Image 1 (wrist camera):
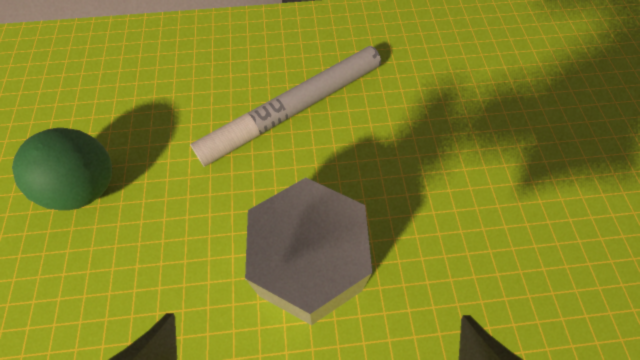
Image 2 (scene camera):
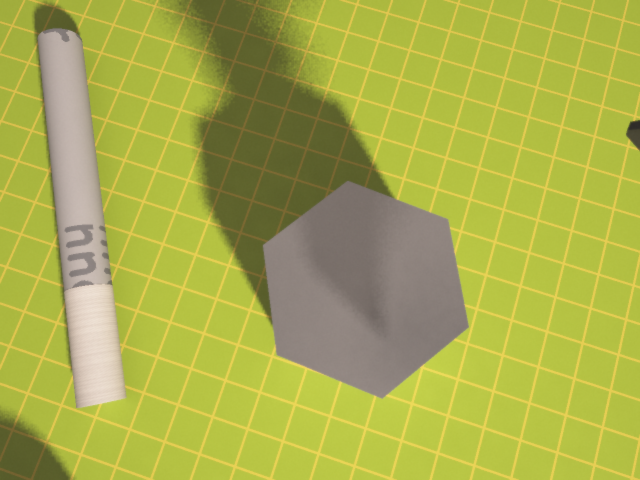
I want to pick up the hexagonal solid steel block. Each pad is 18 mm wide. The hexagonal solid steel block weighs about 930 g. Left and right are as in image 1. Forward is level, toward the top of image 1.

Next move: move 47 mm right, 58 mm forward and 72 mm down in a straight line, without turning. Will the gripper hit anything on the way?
Yes.
